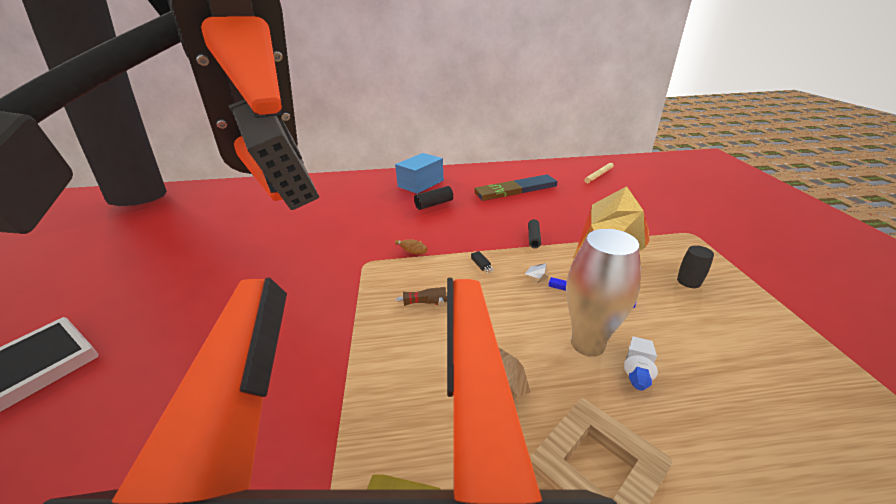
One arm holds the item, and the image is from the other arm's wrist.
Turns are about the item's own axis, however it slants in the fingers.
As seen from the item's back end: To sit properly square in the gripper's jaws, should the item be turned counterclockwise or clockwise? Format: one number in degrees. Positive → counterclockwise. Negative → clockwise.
18
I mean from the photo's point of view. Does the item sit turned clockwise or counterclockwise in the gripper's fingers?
counterclockwise
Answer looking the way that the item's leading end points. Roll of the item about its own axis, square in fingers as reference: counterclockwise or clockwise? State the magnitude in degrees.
18° clockwise
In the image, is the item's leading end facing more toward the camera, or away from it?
toward
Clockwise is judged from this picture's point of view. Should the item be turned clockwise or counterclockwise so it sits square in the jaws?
clockwise
